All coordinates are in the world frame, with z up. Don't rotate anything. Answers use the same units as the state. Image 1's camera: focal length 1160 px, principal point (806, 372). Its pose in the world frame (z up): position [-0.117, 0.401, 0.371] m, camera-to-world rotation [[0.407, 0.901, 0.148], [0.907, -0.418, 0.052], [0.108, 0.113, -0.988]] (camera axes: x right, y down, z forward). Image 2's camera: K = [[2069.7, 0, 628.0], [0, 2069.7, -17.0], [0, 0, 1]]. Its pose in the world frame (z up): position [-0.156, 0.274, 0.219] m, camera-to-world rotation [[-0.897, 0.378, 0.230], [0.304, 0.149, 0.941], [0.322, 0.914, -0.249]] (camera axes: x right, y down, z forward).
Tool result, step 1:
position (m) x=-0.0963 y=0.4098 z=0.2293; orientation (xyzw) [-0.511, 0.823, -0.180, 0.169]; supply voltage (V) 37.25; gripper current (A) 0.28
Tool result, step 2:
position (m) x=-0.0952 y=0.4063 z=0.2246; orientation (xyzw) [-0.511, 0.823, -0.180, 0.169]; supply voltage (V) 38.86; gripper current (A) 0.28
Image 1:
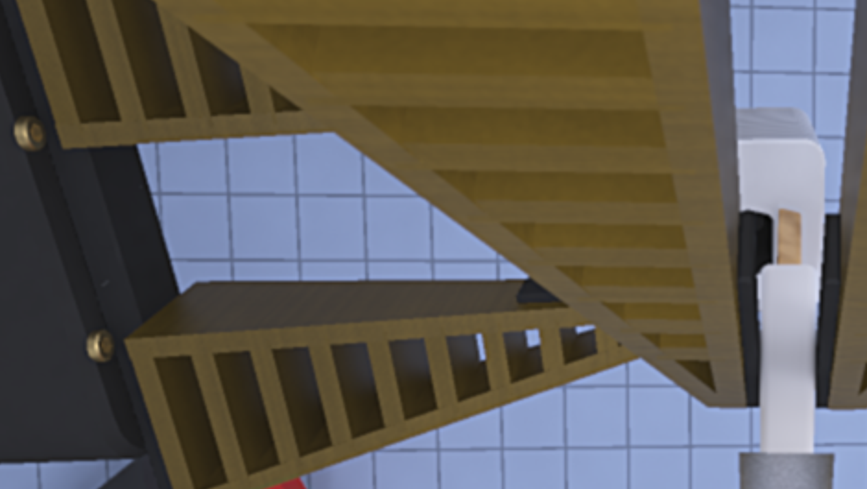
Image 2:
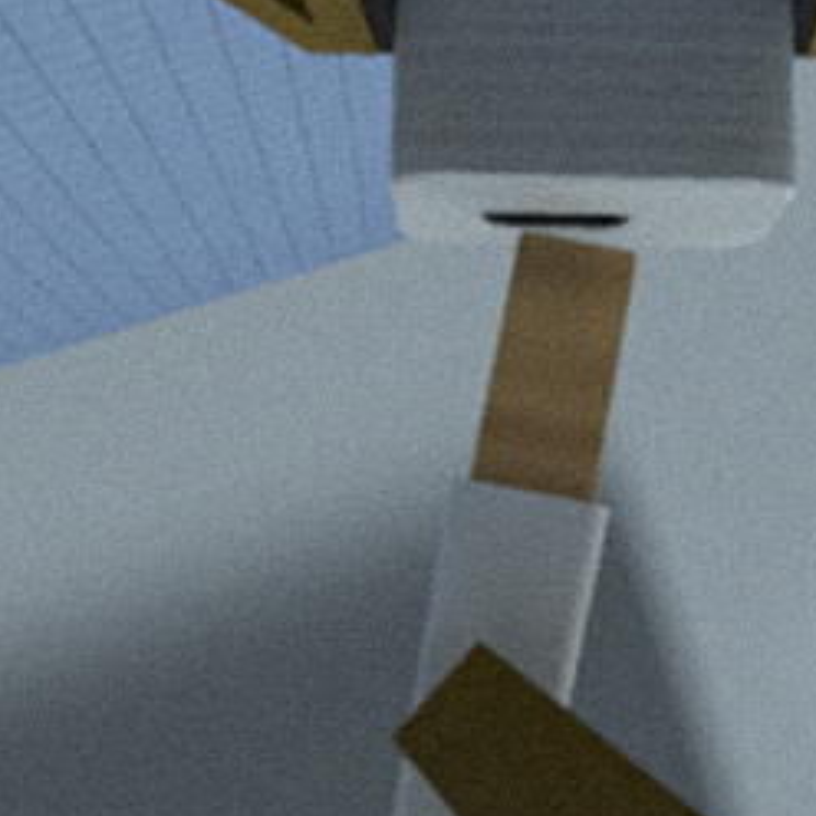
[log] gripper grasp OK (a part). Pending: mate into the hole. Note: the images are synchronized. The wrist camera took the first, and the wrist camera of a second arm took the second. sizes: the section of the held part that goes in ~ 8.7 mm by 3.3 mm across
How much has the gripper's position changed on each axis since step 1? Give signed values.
x=0.0011 y=-0.0035 z=-0.0047

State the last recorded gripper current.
0.28 A

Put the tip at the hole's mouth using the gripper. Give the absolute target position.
x=-0.0958 y=0.4013 z=0.2230
